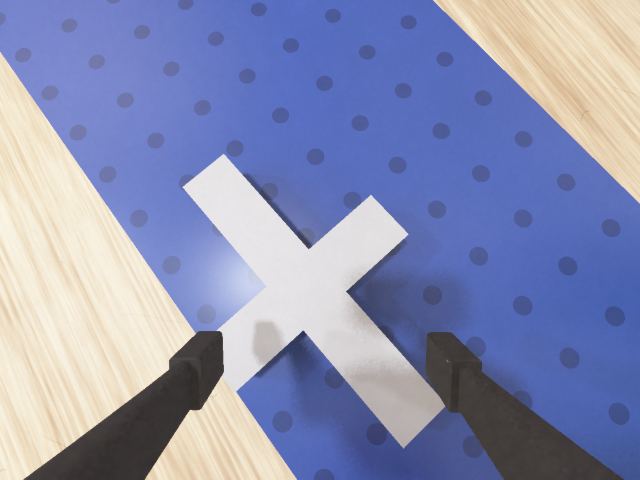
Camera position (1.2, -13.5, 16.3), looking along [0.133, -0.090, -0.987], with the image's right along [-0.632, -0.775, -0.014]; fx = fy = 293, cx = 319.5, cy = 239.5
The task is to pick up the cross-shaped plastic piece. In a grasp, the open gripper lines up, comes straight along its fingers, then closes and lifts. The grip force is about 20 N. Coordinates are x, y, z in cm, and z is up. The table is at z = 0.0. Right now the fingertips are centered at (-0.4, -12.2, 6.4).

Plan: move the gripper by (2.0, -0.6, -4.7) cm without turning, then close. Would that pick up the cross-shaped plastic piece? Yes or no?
Yes

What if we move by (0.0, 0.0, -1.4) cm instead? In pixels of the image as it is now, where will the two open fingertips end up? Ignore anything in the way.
(237, 345) and (413, 346)
